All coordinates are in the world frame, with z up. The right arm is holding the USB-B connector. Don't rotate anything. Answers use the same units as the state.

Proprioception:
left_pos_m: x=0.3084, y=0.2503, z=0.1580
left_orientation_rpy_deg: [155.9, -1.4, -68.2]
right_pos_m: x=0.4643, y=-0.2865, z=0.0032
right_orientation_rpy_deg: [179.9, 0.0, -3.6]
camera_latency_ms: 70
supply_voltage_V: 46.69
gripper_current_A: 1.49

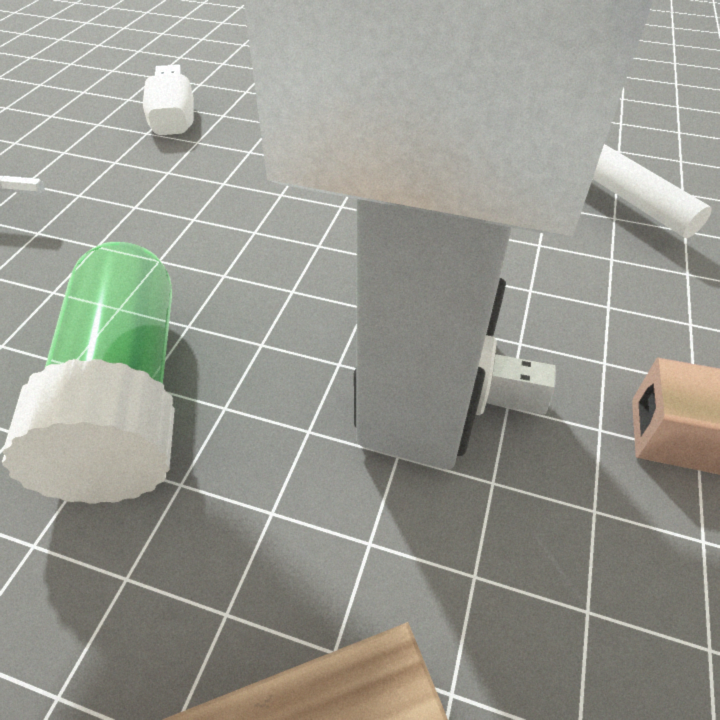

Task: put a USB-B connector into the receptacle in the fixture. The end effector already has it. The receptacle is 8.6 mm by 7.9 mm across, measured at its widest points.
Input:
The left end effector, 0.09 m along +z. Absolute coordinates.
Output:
x=0.3084, y=0.2503, z=0.2480
